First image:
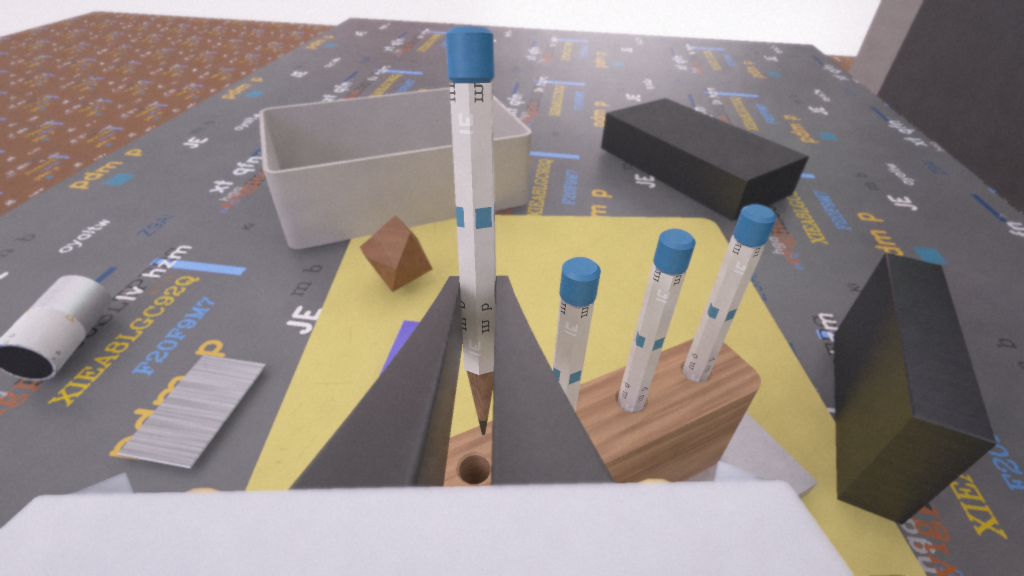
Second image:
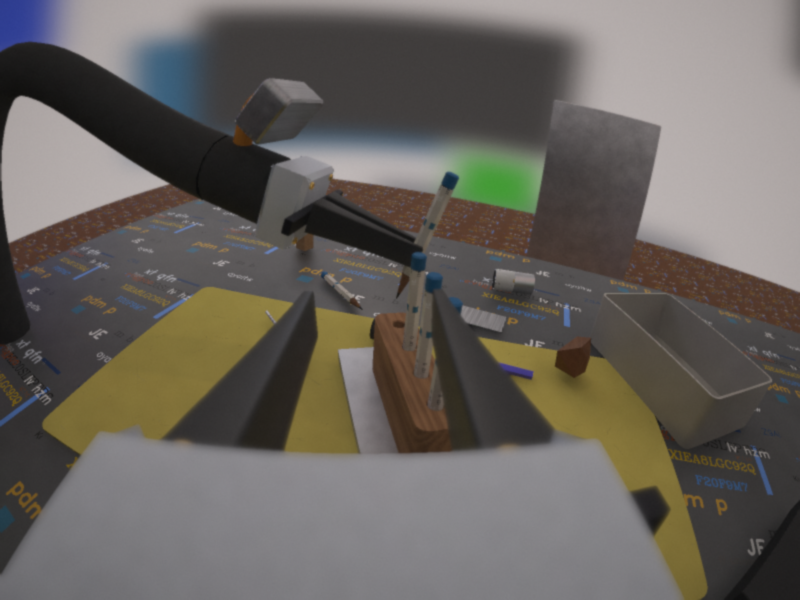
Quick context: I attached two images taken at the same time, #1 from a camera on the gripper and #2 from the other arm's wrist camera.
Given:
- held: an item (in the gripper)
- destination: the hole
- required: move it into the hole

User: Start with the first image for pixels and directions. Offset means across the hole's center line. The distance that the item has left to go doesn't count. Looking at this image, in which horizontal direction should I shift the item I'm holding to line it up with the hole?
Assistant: To the left.
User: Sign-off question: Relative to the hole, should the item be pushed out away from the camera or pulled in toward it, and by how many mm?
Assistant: Out away from the camera, 3.2 mm
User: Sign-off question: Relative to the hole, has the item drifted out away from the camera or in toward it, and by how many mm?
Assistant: In toward the camera, 3.2 mm
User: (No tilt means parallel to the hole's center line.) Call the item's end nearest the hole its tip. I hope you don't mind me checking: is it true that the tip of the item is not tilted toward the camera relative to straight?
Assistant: No
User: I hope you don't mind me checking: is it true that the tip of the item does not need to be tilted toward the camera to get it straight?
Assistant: Yes
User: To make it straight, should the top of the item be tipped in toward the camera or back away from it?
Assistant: It should be tipped 17 degrees in toward the camera.
